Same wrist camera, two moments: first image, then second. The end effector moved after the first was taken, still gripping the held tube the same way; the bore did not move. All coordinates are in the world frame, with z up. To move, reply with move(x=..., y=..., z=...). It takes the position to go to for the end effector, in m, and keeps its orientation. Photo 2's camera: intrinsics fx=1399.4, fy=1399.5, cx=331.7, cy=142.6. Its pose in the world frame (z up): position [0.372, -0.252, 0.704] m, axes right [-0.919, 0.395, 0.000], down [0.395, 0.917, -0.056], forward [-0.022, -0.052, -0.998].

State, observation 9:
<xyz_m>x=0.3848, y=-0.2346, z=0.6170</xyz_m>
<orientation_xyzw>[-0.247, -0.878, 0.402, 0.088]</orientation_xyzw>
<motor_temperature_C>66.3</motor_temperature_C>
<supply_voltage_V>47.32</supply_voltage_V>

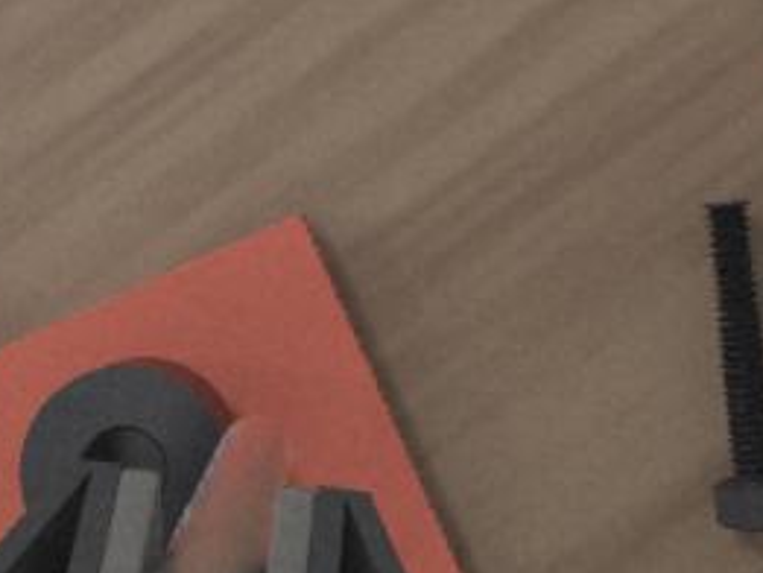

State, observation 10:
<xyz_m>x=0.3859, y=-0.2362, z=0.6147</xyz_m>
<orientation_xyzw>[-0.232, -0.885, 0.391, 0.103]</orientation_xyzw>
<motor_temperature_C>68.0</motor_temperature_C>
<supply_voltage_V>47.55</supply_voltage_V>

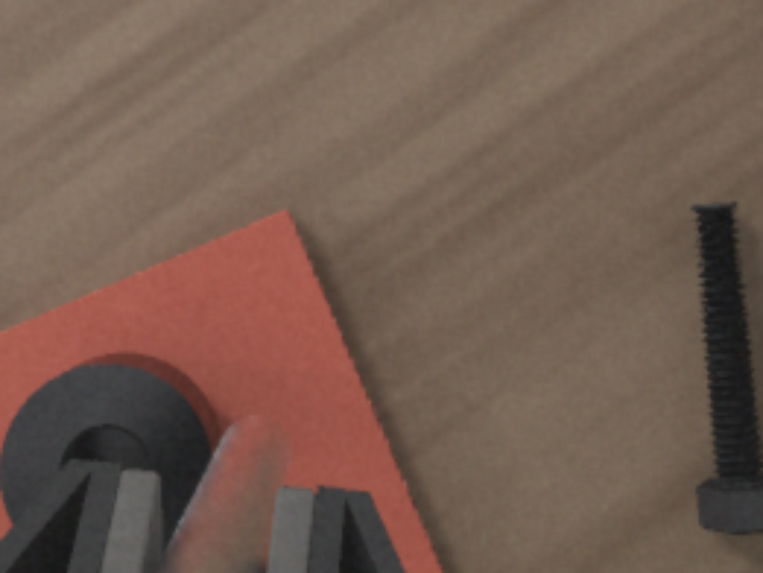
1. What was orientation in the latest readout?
[-0.232, -0.885, 0.391, 0.103]
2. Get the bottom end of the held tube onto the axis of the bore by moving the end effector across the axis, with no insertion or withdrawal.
move(x=0.4045, y=-0.2382, z=0.6147)
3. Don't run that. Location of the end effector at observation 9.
x=0.3848, y=-0.2346, z=0.6170
